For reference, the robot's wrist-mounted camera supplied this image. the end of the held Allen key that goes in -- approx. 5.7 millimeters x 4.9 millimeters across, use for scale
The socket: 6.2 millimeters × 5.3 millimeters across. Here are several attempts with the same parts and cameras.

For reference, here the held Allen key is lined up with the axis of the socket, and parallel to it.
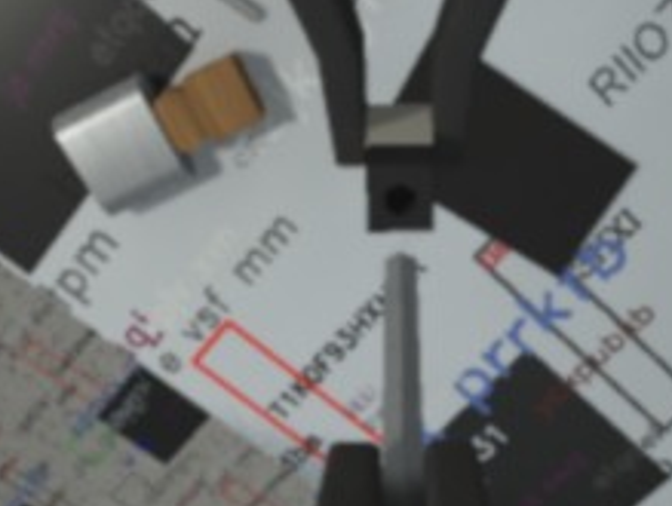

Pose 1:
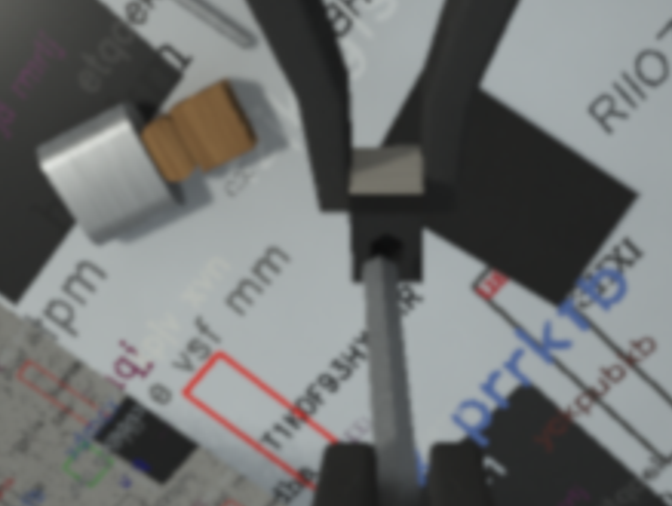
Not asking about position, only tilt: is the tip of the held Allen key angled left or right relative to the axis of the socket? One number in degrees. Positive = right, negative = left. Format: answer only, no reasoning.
-3
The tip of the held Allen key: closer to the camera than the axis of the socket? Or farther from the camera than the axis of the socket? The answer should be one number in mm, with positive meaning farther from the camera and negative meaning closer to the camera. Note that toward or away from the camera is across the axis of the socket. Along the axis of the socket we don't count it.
0.4
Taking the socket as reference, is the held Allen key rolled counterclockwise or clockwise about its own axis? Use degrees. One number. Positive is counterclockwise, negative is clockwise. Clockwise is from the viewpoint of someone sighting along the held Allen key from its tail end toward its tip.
-4
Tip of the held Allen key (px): [379, 271]
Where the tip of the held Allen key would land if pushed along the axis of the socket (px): [379, 252]

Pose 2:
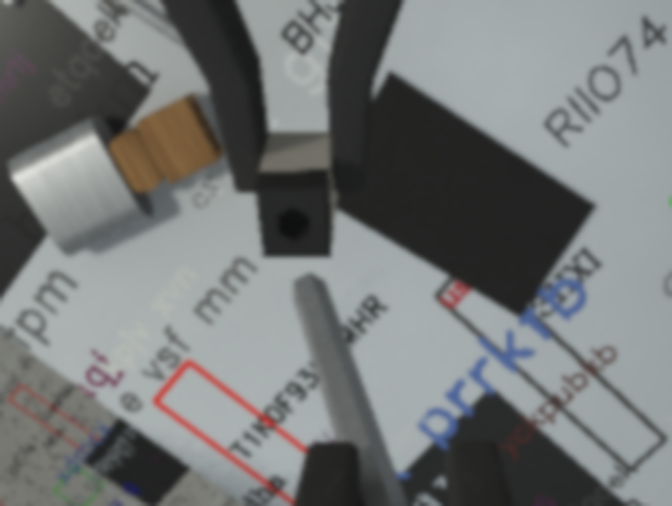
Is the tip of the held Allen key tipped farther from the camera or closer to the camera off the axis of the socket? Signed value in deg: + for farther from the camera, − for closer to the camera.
4
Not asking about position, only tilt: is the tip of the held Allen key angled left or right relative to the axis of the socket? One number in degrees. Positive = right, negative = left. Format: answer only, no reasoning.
-13
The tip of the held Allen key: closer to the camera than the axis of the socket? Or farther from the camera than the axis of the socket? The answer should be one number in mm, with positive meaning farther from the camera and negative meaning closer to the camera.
1.3
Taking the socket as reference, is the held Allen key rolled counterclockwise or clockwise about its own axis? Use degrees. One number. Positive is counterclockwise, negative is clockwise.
-8
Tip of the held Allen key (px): [308, 288]
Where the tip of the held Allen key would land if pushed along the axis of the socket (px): [315, 236]

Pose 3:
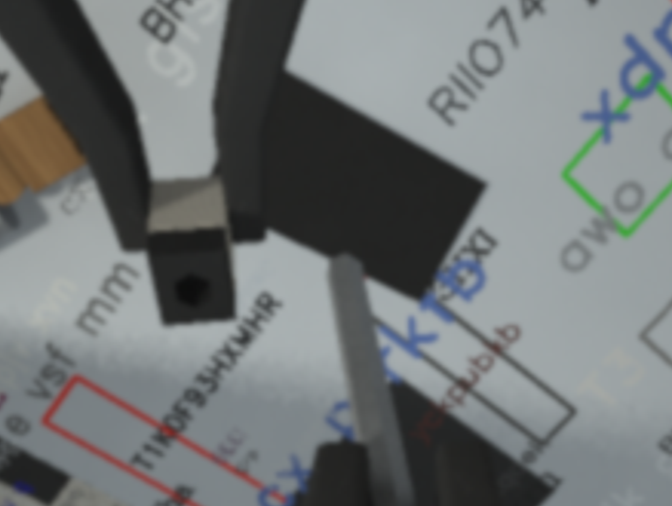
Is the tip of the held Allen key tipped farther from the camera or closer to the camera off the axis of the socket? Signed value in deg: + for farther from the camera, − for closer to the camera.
0
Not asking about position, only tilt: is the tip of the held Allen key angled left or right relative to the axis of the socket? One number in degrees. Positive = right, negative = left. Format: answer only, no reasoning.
0
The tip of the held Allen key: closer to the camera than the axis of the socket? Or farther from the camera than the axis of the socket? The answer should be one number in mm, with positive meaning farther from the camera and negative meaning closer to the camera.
-2.9
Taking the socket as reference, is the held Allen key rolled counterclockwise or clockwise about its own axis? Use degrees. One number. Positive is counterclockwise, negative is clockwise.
-10
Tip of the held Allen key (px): [343, 268]
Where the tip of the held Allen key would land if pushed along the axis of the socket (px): [343, 266]

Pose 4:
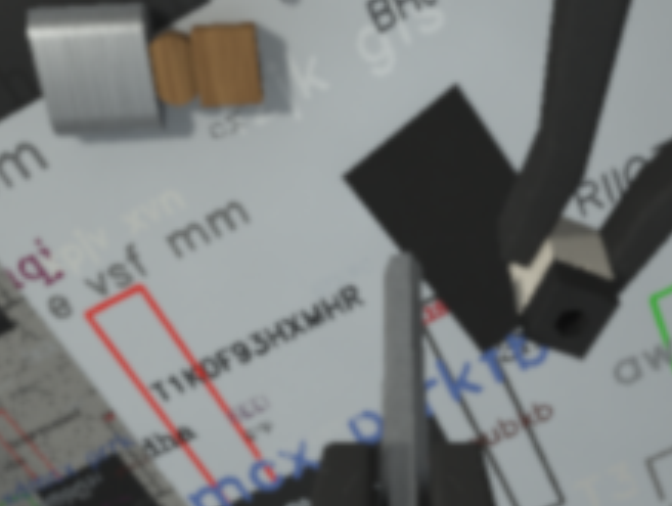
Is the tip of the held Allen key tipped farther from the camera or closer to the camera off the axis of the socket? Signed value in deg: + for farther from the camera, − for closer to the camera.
0
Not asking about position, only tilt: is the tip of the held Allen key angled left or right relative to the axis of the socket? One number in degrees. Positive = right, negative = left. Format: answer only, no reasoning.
0
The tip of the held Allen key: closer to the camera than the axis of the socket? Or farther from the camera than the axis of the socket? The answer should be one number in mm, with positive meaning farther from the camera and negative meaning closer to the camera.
-17.3
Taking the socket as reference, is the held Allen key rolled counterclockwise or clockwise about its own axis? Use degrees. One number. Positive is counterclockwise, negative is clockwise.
0
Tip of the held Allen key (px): [402, 266]
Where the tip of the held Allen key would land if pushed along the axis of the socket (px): [402, 257]

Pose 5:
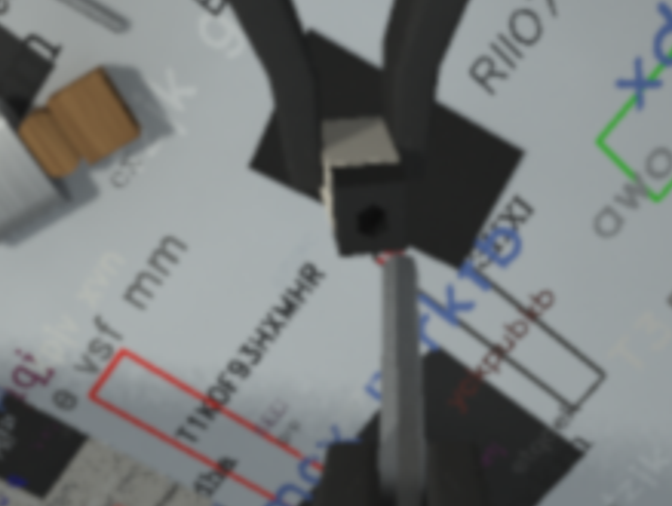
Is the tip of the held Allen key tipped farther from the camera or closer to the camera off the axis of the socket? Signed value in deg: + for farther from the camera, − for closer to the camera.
3
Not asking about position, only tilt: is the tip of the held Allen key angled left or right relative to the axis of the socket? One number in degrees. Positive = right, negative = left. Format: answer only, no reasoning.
10
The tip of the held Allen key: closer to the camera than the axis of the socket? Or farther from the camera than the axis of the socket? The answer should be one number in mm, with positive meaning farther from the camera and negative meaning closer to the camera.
1.7
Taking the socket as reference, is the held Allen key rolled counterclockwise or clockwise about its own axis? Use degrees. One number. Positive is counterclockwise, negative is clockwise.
13
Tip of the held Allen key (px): [400, 266]
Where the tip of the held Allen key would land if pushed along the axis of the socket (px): [386, 227]

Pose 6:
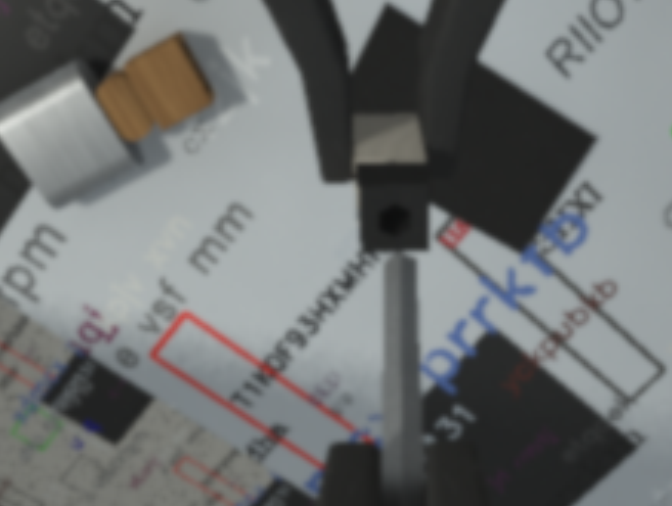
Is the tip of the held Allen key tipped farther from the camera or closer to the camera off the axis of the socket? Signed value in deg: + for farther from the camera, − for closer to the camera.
3
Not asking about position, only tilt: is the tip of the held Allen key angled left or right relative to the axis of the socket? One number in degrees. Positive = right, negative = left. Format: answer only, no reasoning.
4
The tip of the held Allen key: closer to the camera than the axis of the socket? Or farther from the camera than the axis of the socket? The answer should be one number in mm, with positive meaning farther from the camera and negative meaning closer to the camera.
0.0
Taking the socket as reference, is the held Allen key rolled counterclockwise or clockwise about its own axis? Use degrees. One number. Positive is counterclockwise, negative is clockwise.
2
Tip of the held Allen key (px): [400, 266]
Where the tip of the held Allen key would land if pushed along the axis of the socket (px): [394, 220]

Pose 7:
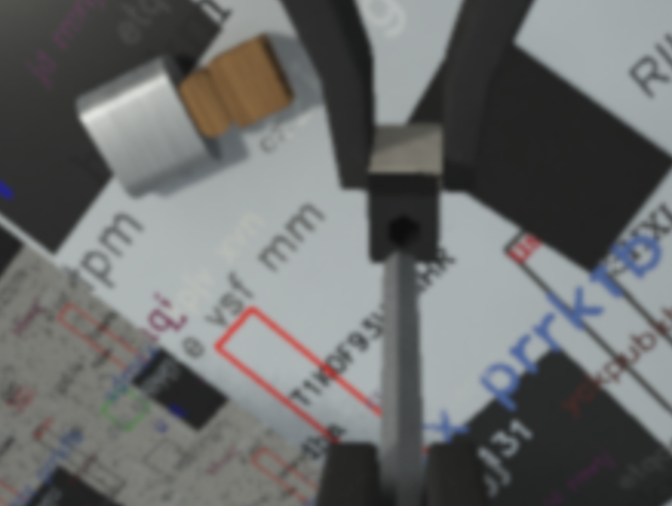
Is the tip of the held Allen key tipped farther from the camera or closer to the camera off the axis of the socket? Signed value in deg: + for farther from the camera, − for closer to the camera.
2
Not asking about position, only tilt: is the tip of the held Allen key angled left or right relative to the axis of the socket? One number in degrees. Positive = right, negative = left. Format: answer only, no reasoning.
-3
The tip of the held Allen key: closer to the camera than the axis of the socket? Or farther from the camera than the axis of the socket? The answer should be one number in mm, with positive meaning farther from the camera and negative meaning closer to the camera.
-0.1
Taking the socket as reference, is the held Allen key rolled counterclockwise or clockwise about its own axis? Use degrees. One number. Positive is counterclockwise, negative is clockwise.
12
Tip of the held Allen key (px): [400, 266]
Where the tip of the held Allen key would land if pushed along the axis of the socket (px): [403, 231]
